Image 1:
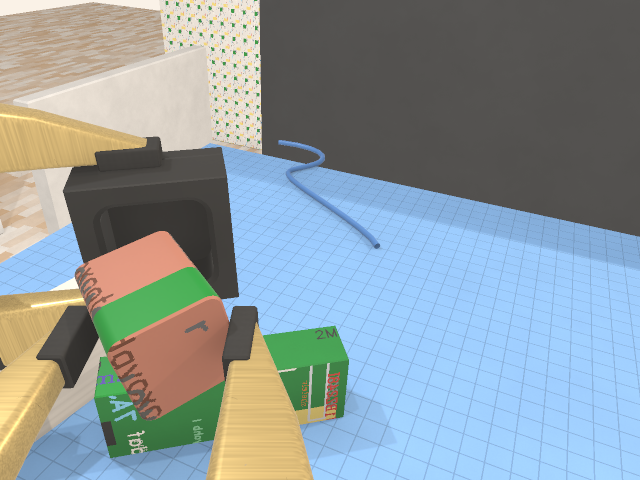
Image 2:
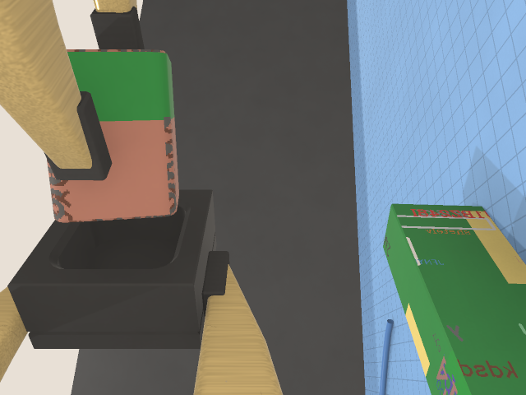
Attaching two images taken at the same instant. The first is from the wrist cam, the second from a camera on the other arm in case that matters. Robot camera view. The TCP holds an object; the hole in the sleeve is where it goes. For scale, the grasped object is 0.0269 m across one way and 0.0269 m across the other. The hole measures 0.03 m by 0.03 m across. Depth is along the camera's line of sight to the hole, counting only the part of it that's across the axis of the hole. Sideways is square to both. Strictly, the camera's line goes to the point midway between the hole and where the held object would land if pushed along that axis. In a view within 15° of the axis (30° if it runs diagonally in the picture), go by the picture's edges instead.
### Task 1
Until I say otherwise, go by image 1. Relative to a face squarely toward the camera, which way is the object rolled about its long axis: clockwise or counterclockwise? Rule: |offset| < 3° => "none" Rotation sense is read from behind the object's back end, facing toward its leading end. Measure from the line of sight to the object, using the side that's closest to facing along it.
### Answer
Clockwise

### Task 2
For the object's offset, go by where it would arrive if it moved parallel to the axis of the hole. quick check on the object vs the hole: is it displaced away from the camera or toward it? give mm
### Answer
away from the camera, 5 mm

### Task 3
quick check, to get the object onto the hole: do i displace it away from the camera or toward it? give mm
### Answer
toward the camera, 5 mm
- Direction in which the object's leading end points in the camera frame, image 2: [0.02, 0.98, 0.21]
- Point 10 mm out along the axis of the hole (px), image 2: [119, 198]

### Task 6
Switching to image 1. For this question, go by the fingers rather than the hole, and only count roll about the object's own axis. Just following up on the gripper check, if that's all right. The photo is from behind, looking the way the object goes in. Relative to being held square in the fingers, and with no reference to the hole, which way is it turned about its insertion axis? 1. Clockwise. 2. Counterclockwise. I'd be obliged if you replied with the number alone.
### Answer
2

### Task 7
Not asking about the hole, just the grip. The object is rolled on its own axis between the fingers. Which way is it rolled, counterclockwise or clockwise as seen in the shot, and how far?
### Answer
Counterclockwise, 10°
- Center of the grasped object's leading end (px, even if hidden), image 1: [137, 284]
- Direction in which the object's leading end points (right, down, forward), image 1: [-0.54, -0.43, 0.72]
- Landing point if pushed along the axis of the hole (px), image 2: [131, 243]
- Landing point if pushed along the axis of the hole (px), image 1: [140, 261]
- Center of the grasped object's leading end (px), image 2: [124, 206]
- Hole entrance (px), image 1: [159, 250]

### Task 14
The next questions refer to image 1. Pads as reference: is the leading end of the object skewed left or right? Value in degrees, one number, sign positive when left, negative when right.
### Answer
33
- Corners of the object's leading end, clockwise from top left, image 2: [53, 223], [82, 198], [177, 193], [174, 216]

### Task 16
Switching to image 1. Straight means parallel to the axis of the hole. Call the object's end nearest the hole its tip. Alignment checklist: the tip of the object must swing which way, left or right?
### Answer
right
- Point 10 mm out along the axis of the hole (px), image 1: [158, 268]

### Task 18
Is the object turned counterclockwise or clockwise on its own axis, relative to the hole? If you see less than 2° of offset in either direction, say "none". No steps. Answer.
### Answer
Counterclockwise

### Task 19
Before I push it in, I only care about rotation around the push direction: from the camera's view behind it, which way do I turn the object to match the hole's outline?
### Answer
Clockwise
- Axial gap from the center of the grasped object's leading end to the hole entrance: 12 mm
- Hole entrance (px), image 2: [125, 229]

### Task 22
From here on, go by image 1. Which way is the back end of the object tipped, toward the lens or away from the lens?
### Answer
Toward the lens
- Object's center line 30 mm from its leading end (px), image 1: [173, 345]

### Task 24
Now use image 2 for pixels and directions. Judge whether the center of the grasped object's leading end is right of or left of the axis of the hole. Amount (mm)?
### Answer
Right, 1 mm

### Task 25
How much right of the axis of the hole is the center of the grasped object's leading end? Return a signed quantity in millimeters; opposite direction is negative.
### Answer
1

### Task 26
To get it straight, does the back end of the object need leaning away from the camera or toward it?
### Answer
Toward the camera
